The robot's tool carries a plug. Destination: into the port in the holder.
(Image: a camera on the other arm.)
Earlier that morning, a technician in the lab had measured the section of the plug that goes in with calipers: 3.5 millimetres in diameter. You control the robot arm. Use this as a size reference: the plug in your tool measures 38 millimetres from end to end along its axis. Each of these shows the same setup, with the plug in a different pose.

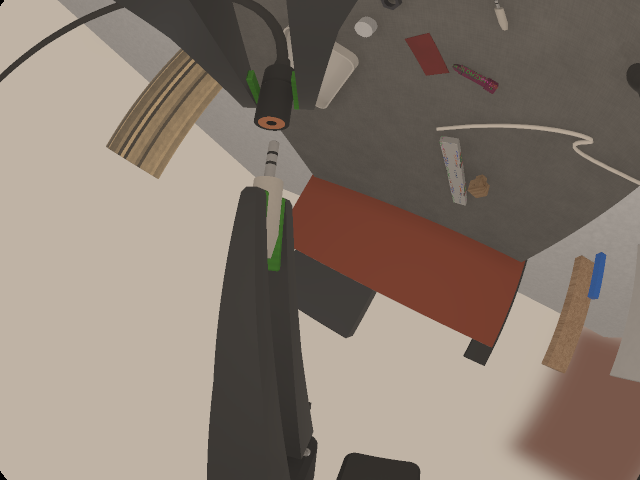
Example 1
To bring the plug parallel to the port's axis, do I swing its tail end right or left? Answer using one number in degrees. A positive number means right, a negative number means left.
1
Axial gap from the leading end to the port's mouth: 9 mm

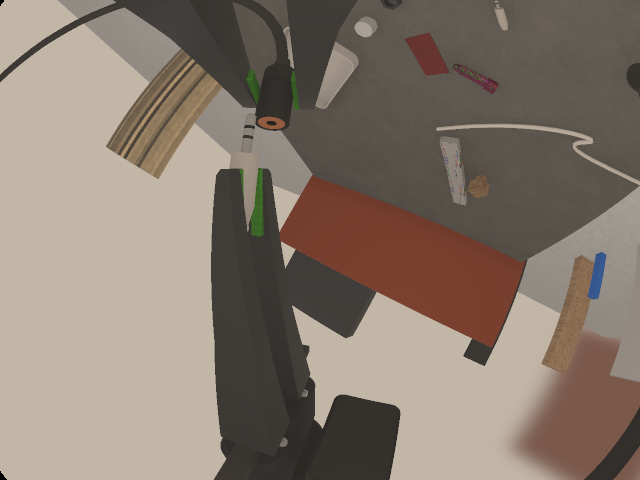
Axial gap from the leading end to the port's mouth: 0 mm

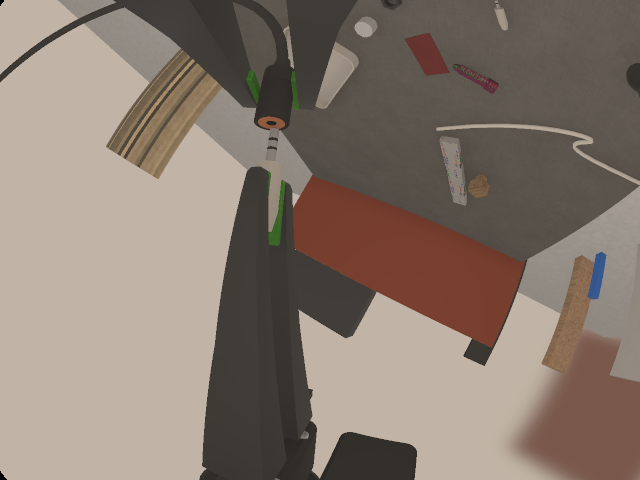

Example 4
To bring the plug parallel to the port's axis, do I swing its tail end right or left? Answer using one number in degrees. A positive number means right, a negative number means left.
0
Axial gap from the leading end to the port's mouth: 0 mm

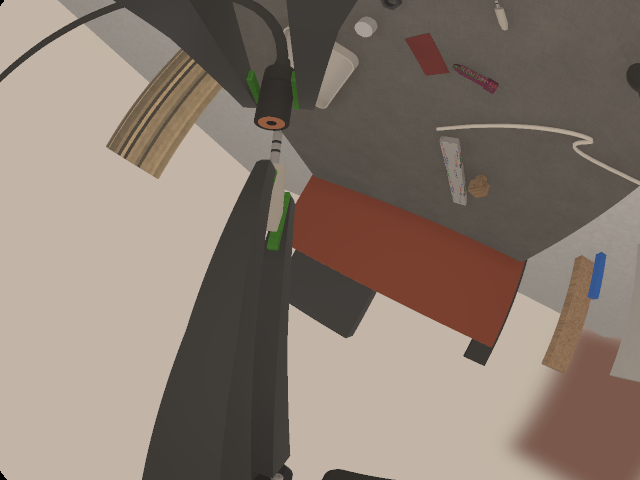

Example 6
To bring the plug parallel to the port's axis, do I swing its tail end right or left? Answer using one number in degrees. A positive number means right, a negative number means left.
-1
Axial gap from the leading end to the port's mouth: 0 mm

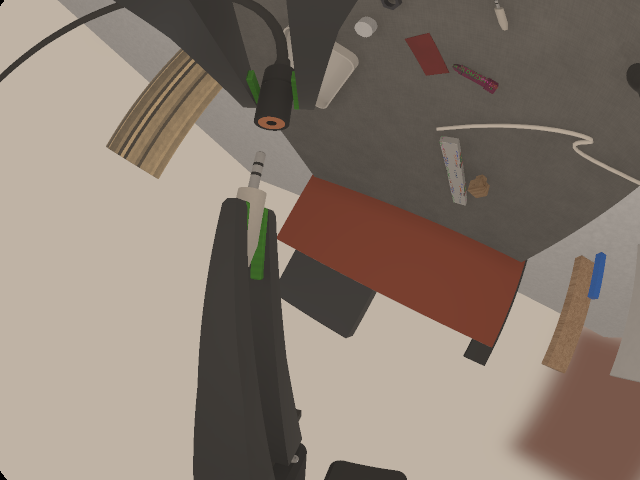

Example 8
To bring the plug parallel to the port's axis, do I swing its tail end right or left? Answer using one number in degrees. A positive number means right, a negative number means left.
5
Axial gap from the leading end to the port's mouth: 12 mm

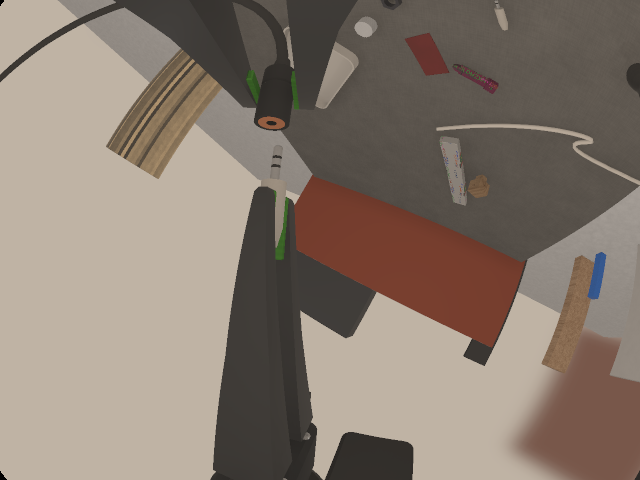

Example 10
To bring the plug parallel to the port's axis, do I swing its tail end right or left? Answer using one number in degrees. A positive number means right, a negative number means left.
0
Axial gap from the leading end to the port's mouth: 6 mm

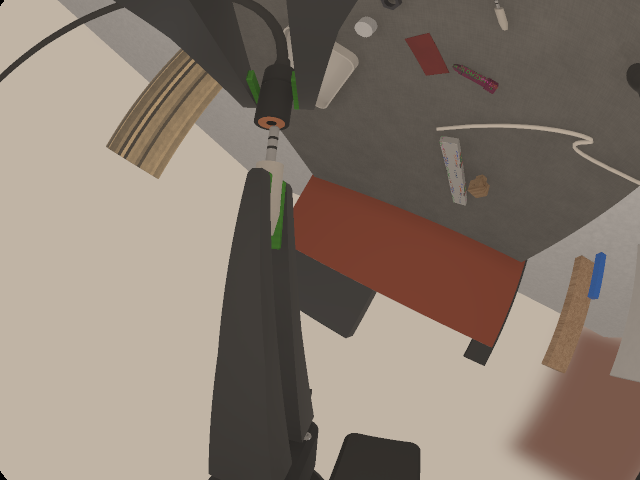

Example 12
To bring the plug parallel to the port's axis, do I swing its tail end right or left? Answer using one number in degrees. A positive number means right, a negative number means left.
-1
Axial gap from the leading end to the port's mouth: 2 mm

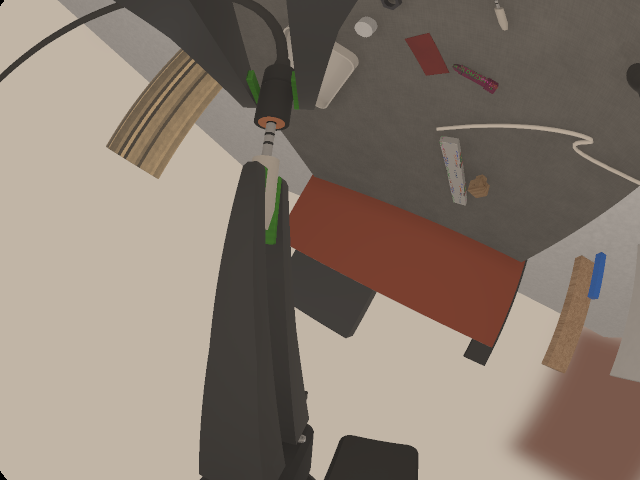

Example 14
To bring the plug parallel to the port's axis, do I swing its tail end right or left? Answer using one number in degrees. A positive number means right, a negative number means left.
0
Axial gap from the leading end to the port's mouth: 0 mm
